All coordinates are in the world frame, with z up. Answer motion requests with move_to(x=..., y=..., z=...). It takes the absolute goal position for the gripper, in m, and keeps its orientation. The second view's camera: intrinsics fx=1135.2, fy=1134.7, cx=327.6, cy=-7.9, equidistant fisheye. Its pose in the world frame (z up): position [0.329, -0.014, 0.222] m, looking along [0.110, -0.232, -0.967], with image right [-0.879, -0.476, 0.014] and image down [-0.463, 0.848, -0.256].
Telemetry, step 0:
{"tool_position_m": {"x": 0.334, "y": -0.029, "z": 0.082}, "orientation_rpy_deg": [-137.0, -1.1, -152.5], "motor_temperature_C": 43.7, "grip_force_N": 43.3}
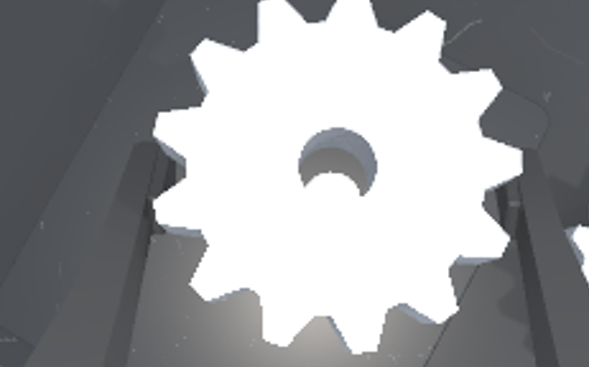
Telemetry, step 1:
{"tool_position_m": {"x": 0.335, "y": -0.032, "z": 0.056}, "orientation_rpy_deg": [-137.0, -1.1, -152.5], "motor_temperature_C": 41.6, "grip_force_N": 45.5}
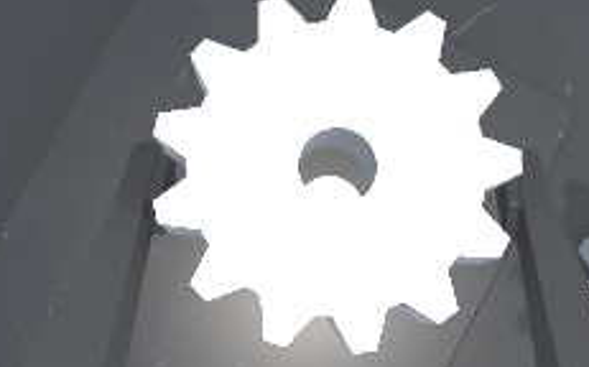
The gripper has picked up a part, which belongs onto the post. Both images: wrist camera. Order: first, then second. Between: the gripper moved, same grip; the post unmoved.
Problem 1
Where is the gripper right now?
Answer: {"x": 0.335, "y": -0.032, "z": 0.056}

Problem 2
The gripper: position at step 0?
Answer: {"x": 0.334, "y": -0.029, "z": 0.082}
